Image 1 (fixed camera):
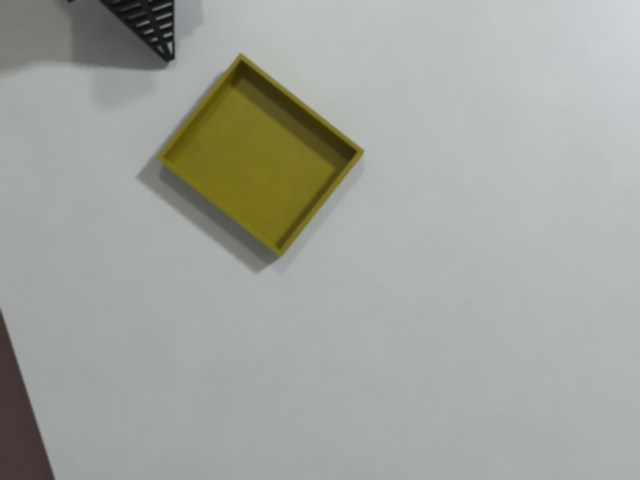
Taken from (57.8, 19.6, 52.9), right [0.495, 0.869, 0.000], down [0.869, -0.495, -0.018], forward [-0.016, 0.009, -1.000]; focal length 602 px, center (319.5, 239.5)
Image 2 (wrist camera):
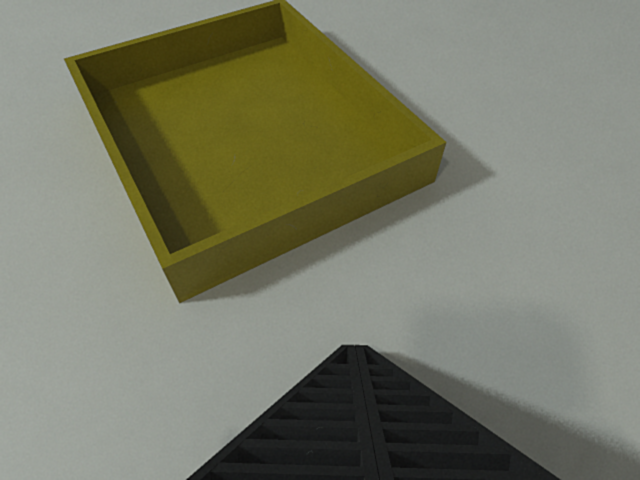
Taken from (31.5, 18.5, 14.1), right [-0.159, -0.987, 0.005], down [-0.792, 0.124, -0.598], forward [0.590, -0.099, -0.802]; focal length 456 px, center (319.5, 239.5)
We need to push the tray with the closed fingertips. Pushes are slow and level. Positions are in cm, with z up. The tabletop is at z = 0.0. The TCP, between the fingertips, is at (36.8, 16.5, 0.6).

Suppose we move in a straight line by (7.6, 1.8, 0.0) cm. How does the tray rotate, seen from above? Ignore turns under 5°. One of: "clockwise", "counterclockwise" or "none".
none

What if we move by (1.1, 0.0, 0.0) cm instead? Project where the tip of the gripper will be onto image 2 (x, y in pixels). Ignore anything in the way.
(347, 322)
